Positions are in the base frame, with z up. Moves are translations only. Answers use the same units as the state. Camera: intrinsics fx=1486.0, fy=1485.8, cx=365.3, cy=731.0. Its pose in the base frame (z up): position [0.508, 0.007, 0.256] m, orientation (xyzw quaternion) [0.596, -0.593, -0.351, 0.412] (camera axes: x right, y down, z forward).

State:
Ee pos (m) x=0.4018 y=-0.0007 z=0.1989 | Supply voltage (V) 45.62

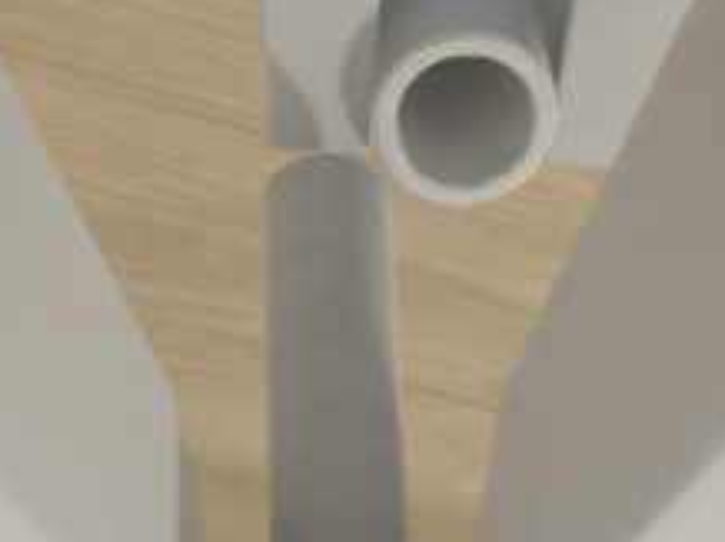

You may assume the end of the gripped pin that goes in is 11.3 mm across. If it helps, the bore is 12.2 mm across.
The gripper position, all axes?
x=0.4018 y=-0.0007 z=0.1989
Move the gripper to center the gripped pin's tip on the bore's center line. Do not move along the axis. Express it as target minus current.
x=0.0053 y=-0.0120 z=-0.0005
